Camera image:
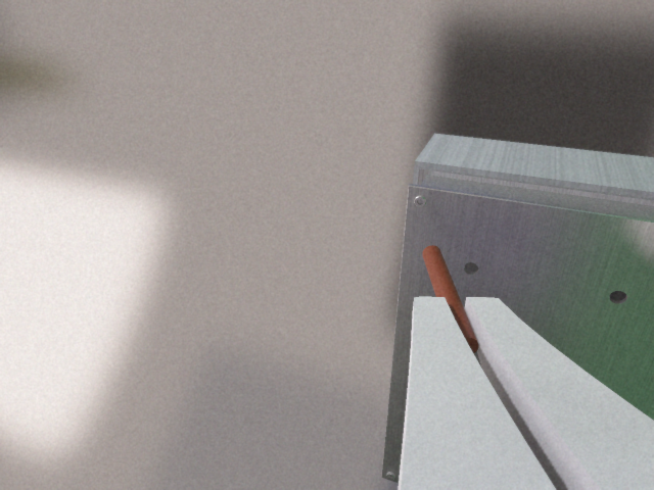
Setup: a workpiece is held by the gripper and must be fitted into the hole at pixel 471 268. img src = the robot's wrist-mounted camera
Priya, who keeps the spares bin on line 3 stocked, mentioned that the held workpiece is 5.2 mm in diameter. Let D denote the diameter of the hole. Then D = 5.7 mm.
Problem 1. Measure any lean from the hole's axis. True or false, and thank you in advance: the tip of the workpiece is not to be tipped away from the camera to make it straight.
True
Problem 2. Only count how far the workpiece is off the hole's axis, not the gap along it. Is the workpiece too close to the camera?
Yes.
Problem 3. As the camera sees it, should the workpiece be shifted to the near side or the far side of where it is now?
the far side
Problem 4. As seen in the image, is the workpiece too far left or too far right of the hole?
Too far left
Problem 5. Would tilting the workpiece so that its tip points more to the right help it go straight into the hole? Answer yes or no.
yes
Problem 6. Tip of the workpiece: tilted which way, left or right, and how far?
21° to the left
